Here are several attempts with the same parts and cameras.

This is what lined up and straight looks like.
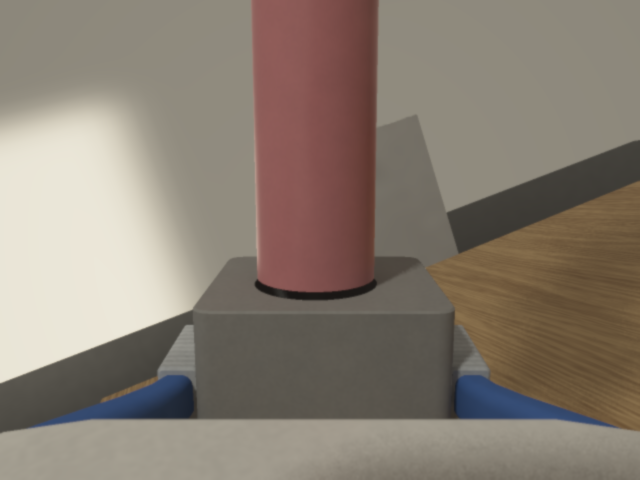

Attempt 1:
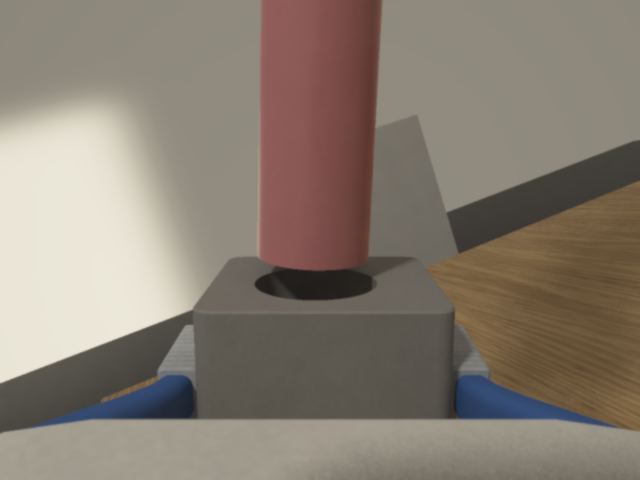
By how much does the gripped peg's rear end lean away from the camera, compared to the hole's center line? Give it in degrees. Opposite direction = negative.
-1

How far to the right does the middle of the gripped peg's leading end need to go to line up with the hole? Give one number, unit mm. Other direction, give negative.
+0.6
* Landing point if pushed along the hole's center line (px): [313, 274]
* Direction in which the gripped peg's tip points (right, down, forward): [-0.04, 0.98, 0.20]

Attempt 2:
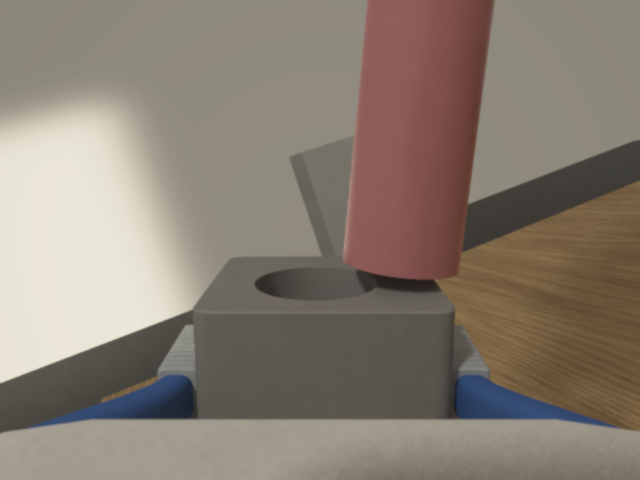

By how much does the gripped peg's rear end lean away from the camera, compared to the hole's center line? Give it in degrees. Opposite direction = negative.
+1

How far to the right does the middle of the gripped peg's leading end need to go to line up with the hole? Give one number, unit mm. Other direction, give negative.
-16.4
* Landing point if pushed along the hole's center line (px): [399, 280]
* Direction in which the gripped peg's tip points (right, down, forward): [-0.09, 0.98, 0.17]

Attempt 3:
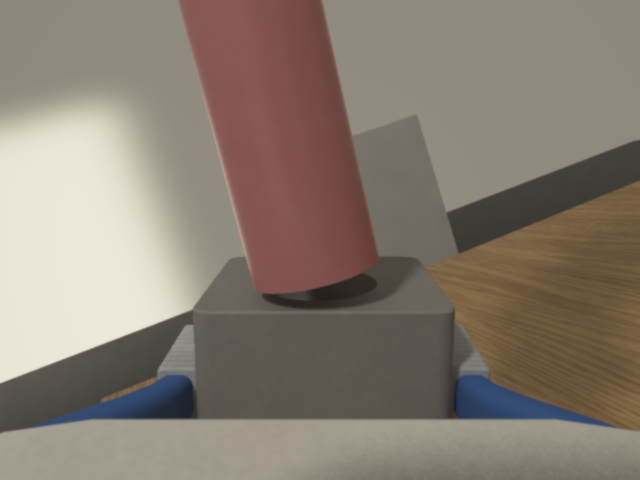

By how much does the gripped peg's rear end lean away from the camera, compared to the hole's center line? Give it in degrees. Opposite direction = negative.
0

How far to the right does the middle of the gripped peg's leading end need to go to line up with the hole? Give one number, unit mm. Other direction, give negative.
-0.1
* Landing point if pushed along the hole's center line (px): [316, 296]
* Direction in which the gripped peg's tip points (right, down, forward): [0.23, 0.96, 0.17]

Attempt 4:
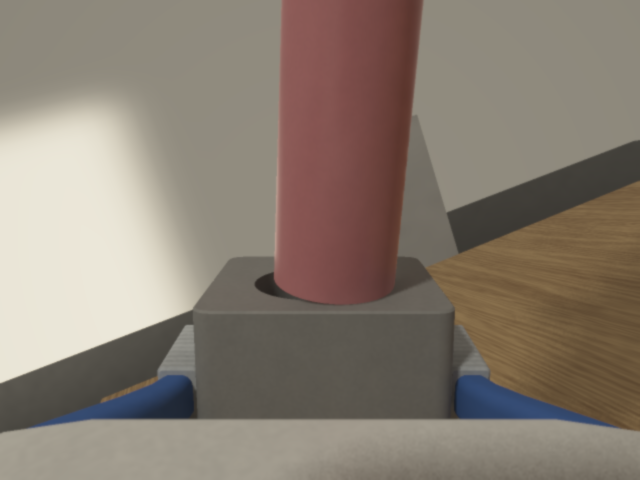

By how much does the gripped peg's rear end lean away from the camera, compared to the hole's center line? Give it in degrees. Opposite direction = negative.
-8

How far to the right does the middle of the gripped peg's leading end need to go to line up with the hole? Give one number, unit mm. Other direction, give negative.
-3.5
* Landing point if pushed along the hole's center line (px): [334, 287]
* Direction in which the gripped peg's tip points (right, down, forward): [-0.05, 0.95, 0.31]

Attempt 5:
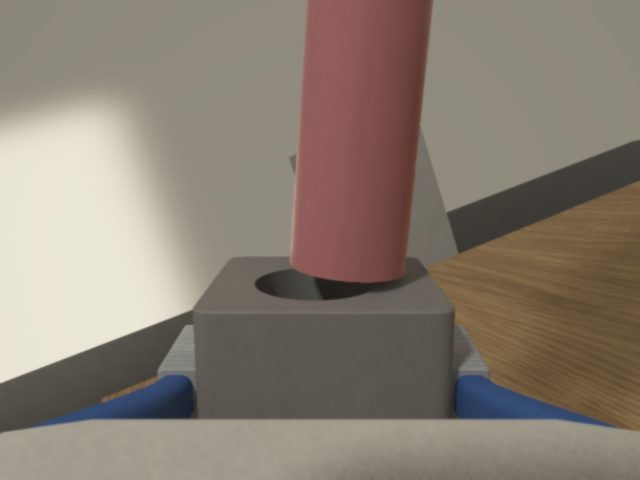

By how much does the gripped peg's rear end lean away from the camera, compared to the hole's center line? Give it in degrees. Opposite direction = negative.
0

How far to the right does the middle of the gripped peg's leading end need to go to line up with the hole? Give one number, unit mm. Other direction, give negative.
-6.1
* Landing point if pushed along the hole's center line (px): [346, 280]
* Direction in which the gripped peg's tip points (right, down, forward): [-0.08, 0.98, 0.18]

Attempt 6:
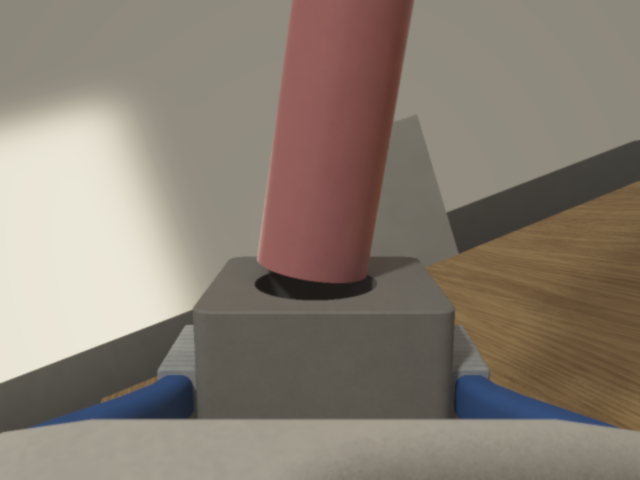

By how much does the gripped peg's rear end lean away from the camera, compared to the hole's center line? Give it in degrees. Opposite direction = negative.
0

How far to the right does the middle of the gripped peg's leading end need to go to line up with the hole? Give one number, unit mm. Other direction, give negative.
+0.8
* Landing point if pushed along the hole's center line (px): [312, 274]
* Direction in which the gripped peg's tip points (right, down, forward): [-0.15, 0.97, 0.18]

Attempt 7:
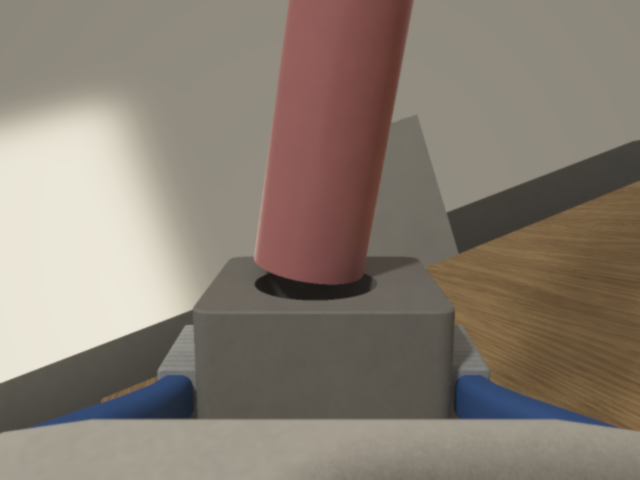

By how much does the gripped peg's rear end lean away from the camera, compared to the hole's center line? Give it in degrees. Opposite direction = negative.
-3

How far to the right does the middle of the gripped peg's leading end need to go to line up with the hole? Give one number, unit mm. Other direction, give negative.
+1.4
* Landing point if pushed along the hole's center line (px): [308, 274]
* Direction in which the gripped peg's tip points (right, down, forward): [-0.16, 0.96, 0.23]
